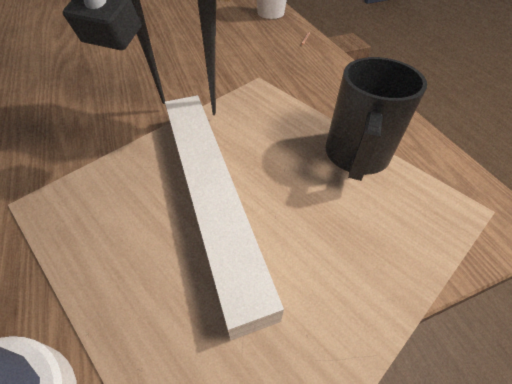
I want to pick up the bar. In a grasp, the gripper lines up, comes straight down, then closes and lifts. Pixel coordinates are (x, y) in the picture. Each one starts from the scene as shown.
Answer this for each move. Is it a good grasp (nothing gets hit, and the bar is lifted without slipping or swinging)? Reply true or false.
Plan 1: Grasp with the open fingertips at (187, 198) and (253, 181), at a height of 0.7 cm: true
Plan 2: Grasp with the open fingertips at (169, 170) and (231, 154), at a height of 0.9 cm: true
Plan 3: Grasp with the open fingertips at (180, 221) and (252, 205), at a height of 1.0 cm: true
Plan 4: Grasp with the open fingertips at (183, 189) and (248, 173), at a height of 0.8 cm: true
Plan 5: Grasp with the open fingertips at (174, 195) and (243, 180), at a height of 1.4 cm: true
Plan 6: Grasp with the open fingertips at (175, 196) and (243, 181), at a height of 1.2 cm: true
